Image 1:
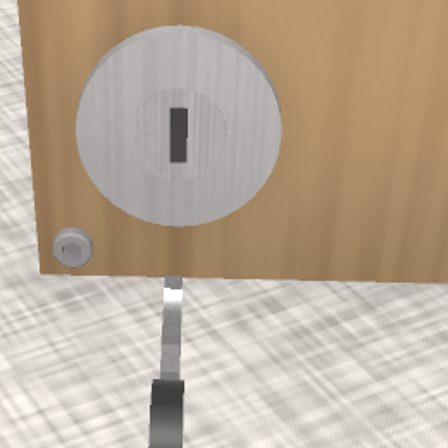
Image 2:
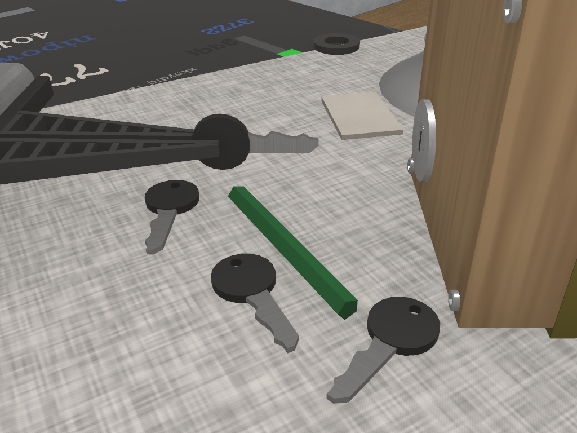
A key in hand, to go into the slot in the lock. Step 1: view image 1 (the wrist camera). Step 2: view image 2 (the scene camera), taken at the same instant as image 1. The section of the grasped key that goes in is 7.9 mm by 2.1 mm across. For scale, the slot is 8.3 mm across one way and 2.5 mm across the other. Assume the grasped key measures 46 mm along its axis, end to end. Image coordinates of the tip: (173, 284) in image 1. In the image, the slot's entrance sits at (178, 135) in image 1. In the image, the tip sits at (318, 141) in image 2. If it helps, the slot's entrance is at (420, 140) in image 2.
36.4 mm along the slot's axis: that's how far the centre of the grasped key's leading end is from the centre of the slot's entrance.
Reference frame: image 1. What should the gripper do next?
It's lined up and straight, so guide it straight in.
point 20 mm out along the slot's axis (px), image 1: (175, 211)
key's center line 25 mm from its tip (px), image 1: (168, 421)
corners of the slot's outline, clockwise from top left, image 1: (169, 107), (188, 108), (186, 163), (169, 162)
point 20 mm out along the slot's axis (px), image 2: (364, 141)
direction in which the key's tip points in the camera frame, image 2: [1.00, -0.01, -0.01]
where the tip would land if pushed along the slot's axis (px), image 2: (420, 140)
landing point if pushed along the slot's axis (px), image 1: (179, 135)
